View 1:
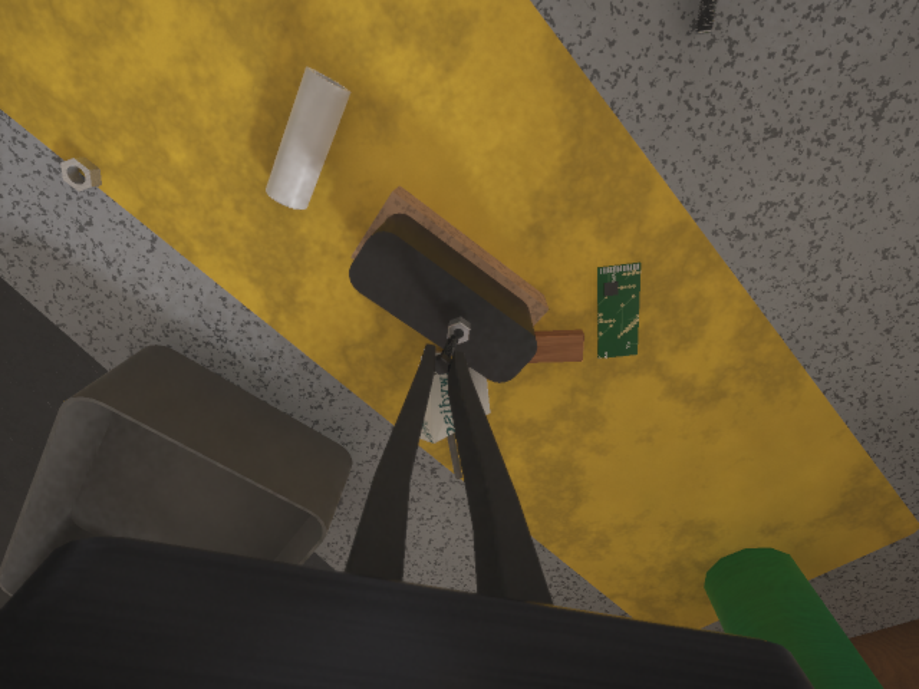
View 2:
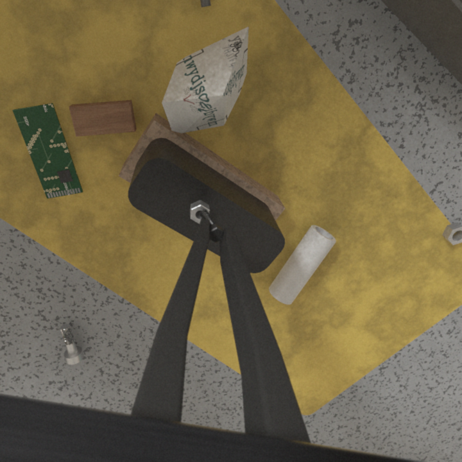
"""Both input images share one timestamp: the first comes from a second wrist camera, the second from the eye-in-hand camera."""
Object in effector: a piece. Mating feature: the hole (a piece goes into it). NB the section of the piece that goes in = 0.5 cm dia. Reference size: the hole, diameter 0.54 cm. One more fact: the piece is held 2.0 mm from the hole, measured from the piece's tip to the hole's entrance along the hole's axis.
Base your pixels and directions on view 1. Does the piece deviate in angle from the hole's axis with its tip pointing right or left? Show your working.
Tip at (454, 338)
20 mm back along its center line: (444, 357)
If it were straight, that would be at (451, 357)
The difference has a component of 6.7 px left
At about 2.23 px/mm, that's 6.7 / 2.23 = 3.0 mm
Its rear end leans asin(3.0 / 20) = 9° that way, so its tip points right
So: Right
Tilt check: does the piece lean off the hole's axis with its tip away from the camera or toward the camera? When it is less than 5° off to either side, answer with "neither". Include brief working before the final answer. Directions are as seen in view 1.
Tip at (454, 338)
20 mm back along its center line: (444, 357)
If it were straight, that would be at (451, 357)
The difference has a component of 1.0 px away from the camera
At about 1.97 px/mm, that's 1.0 / 1.97 = 0.5 mm
Its rear end leans asin(0.5 / 20) = 1° that way, so its tip points toward the camera
So: neither
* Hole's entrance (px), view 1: (458, 333)
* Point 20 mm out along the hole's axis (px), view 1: (456, 352)
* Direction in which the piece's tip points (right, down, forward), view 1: [0.19, -0.46, 0.86]
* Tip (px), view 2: (203, 213)
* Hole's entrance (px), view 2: (200, 214)
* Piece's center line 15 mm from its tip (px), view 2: (209, 224)
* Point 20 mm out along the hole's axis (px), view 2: (202, 230)
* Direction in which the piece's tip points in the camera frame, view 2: [-0.27, -0.43, 0.86]
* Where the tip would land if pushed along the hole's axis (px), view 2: (203, 211)
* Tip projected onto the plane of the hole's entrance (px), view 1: (454, 336)
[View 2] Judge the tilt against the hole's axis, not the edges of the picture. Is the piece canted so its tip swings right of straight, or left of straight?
Left
